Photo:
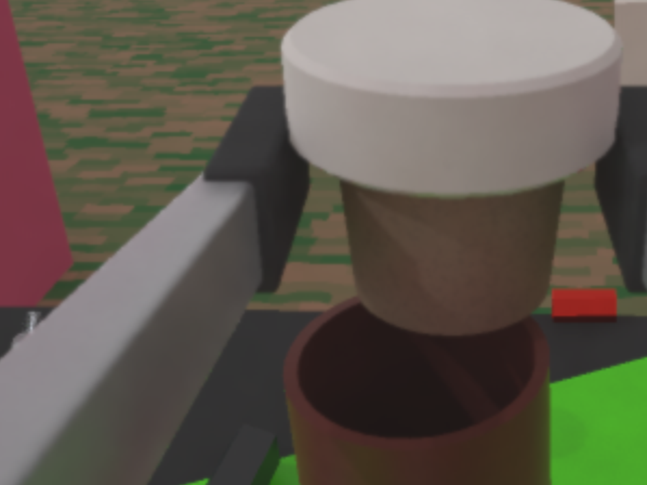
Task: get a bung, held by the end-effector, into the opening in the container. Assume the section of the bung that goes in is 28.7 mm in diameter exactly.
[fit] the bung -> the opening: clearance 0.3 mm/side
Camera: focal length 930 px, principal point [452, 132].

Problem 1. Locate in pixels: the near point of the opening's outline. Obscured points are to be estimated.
[419, 438]
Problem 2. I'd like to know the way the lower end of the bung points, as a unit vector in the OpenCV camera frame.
[0.00, 0.92, 0.39]
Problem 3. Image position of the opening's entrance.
[416, 355]
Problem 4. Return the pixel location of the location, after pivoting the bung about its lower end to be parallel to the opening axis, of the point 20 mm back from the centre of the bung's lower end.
[443, 140]
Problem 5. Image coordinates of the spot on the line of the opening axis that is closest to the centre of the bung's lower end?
[414, 332]
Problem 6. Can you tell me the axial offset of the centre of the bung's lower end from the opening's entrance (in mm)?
3
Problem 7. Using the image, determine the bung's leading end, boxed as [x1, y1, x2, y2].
[355, 230, 549, 335]
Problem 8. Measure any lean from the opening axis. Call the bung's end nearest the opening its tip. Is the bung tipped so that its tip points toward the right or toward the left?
Its tip points toward the left.
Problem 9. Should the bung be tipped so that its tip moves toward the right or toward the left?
Its tip should move toward the right.
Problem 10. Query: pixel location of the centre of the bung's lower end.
[452, 277]
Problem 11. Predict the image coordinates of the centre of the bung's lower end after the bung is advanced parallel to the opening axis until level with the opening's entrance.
[453, 298]
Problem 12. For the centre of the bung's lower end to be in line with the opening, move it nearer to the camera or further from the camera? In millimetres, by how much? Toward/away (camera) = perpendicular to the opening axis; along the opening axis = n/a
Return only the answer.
12 mm nearer
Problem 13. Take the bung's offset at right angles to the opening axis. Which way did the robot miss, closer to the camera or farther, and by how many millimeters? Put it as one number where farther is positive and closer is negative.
+12 mm
